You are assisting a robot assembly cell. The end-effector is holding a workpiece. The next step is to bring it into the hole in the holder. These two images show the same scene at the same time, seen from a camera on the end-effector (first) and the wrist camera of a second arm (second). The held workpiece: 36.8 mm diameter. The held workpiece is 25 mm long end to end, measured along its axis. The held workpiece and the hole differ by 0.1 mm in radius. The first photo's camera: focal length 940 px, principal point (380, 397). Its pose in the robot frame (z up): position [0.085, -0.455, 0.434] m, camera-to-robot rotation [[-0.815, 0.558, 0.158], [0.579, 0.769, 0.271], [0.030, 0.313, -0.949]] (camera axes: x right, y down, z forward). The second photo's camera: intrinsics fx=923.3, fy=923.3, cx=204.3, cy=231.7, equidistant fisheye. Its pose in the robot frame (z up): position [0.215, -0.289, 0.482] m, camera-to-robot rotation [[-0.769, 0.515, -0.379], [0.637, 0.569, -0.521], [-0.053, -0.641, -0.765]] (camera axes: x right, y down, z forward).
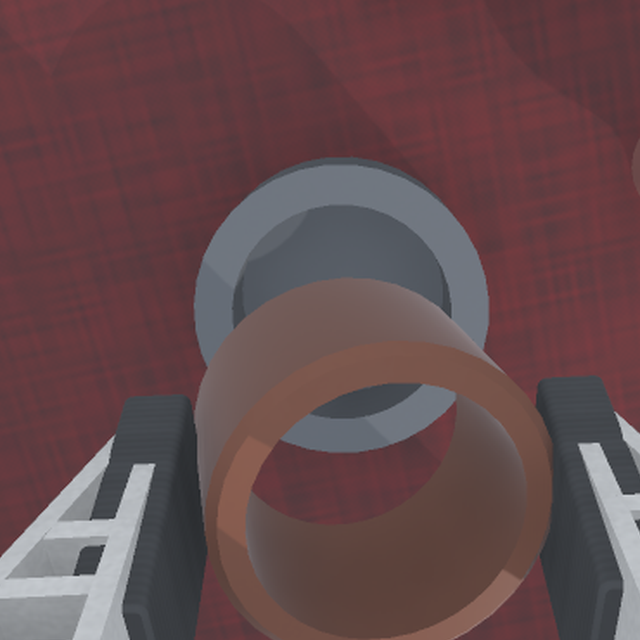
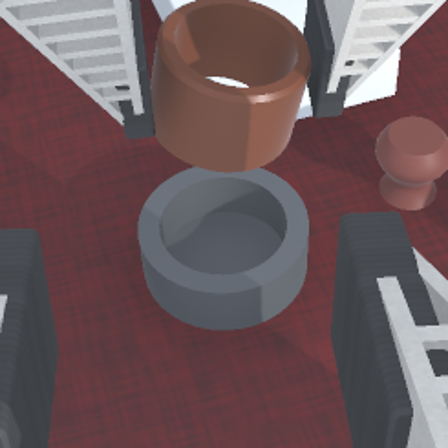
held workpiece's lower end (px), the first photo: (344, 421)
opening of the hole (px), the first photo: (342, 315)
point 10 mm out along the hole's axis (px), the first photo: (341, 330)
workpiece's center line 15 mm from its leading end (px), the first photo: (369, 474)
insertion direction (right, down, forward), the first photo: [-0.03, -0.31, 0.95]
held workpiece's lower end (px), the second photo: (219, 116)
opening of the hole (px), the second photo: (223, 223)
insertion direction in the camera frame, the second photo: [0.05, 0.64, 0.77]
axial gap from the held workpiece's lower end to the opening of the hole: 44.9 mm
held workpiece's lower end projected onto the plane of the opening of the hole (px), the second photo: (226, 231)
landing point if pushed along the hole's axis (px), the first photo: (346, 332)
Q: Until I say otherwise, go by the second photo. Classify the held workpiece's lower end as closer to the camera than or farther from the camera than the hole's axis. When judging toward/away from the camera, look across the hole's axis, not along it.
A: closer
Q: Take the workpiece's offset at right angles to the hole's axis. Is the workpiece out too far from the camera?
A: No
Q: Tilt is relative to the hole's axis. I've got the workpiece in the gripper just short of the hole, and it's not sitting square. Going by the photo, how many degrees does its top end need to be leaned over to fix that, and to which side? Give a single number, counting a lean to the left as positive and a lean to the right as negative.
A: 11°
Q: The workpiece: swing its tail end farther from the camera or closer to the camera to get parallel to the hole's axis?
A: farther
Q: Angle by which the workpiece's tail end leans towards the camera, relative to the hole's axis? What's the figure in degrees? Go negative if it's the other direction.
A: +3
